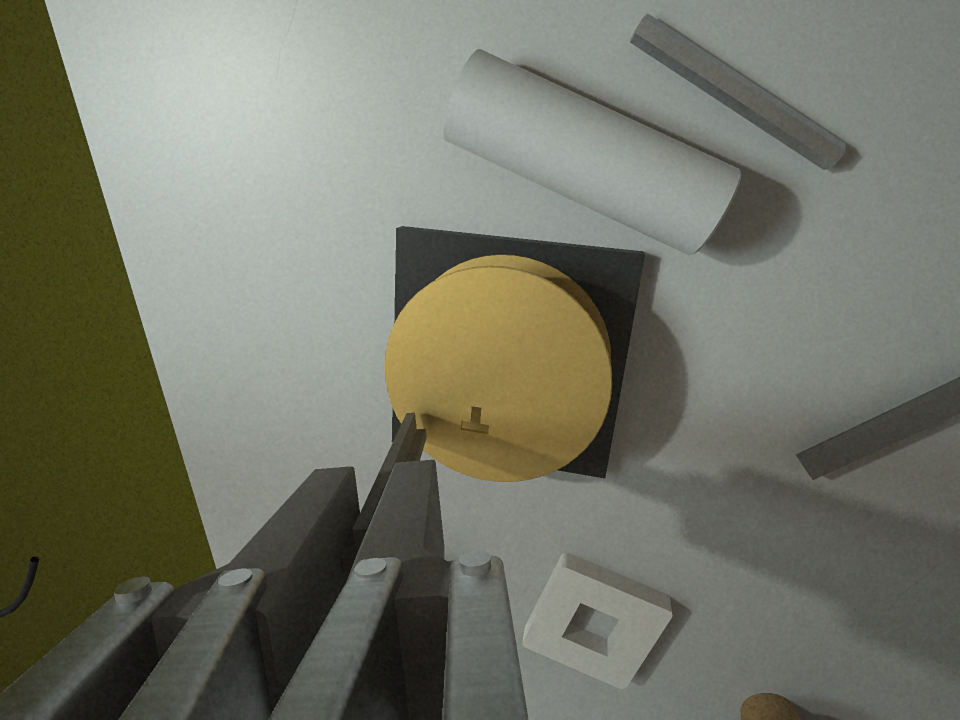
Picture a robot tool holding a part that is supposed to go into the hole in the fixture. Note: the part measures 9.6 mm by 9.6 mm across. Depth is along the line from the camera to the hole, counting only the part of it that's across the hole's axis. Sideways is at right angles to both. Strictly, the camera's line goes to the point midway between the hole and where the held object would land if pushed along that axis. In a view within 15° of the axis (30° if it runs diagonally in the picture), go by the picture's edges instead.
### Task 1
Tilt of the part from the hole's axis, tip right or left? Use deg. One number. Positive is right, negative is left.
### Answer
-5
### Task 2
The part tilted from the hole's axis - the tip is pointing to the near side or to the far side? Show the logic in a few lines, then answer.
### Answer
If it were straight, the part would be seen about 32° from end-on
It's seen about 18° from end-on
Its back end leans 32 - 18 = 14° to the near side, so its tip points to the far side
Answer: far side
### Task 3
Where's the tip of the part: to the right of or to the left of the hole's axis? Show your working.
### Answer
Tip at (412, 425), hole at (475, 419)
Gap along the axis ≈ 4.5 mm
Pushed straight in, it lands at (416, 420)
Its miss has a component of 50.9 px left
Scale that way ≈ 2.76 px/mm
Offset = 50.9 / 2.76 = 18.4 mm
Answer: left
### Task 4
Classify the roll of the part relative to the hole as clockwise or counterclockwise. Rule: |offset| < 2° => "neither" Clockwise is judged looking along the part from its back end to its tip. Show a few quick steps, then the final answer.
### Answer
Across its tip, its midline runs from (398, 426) to (425, 424)
Matched to the hole, that would run from (398, 424) to (425, 426)
So it's rolled about 10° counterclockwise
Answer: counterclockwise
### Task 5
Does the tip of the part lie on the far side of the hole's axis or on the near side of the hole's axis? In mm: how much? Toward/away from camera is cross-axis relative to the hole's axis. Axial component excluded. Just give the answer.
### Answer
far side, 12.8 mm
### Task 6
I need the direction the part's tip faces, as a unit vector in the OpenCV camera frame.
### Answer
[0.00, -0.18, 0.98]
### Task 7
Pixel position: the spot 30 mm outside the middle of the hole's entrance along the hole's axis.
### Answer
(455, 461)
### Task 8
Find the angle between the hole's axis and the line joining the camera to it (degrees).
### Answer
28°
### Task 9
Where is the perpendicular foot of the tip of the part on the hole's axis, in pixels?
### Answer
(472, 425)
